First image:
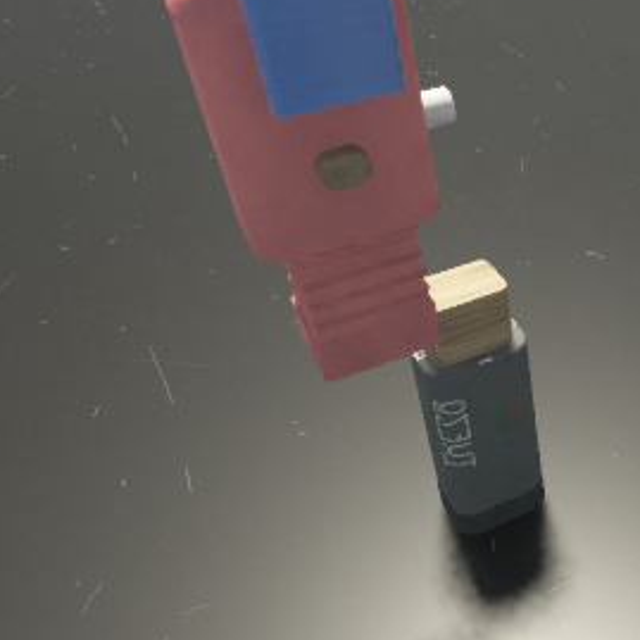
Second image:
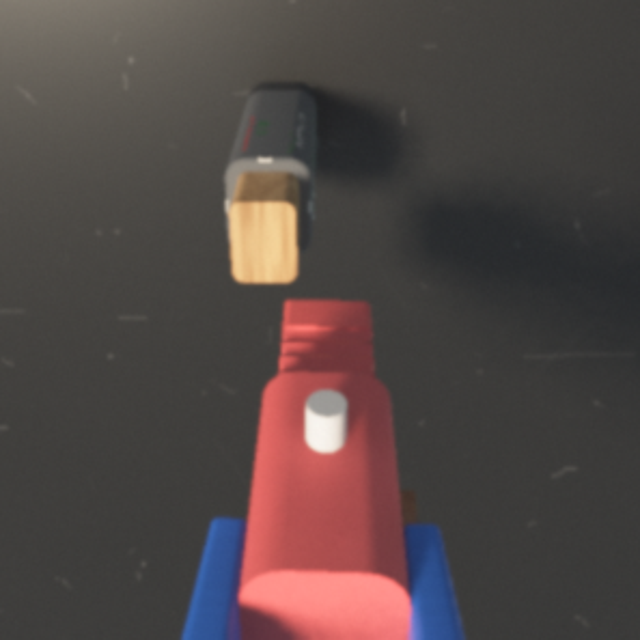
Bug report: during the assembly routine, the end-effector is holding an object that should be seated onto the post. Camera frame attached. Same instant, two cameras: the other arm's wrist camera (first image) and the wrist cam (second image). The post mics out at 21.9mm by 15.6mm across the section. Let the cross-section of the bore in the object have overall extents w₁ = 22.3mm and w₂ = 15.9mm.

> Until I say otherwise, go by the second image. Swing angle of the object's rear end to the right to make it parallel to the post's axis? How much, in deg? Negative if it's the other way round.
0
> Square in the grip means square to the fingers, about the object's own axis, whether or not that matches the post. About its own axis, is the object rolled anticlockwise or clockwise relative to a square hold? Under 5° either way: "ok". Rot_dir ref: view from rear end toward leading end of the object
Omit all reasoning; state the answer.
ok
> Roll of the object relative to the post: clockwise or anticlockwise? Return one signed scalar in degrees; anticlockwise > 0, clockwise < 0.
-1
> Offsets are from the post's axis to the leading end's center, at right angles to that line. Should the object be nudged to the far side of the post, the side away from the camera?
No
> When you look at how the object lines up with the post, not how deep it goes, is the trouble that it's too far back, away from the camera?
Yes
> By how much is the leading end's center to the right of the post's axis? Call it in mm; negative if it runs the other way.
17.6
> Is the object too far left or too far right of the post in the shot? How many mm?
Right, 17.6 mm
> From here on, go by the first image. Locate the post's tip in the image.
(457, 285)
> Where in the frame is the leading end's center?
(372, 339)
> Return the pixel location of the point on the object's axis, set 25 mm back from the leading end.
(349, 246)
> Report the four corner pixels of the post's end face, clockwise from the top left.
(406, 283), (485, 258), (510, 286), (428, 314)
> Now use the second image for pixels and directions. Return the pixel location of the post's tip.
(263, 243)
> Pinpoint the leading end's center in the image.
(327, 346)
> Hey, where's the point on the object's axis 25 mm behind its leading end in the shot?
(326, 418)
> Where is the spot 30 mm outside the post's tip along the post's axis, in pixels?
(251, 316)
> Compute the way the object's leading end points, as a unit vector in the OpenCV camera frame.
[0.04, -0.36, 0.93]
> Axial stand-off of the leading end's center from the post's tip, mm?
4.1 mm
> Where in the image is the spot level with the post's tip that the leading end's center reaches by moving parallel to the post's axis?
(327, 336)
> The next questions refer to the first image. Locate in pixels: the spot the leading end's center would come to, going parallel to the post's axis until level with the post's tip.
(376, 353)
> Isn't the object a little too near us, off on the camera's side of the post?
Yes
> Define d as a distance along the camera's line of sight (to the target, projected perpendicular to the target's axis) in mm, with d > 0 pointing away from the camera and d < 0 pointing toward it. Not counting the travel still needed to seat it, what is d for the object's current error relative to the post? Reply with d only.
-21.5
